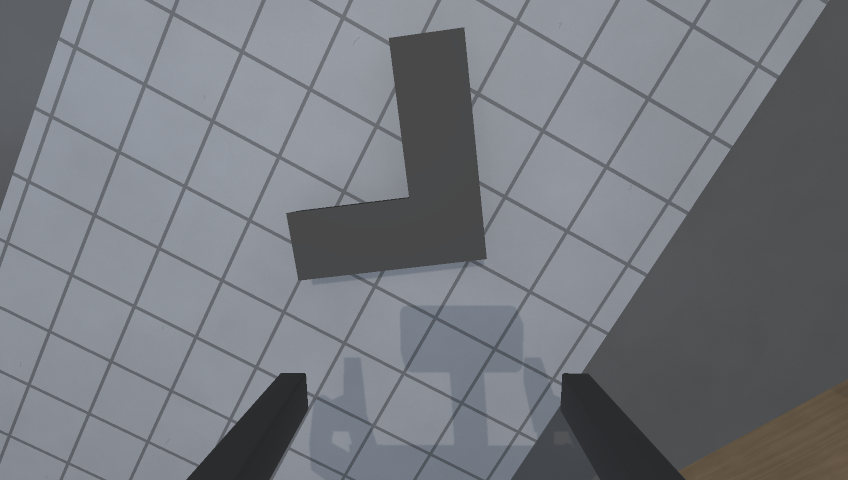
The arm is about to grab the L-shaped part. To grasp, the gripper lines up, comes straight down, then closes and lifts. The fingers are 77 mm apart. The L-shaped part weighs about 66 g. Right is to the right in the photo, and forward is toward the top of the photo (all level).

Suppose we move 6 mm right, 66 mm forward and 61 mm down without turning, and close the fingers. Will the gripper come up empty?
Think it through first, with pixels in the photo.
Open fingertips: (359, 176) and (532, 174)
Their height above the table: 7 mm
Way in: clear.
The fingers overlap it by 10 mm from their tips.
Width at the pads: 30 mm
Once gripped, the pads press on it about 5° from head-on.
Weight: about 66 g
Center of mass: (408, 185), 16 mm horizontally from the middle of where it's gripped
The pads can hold that.
Answer: No
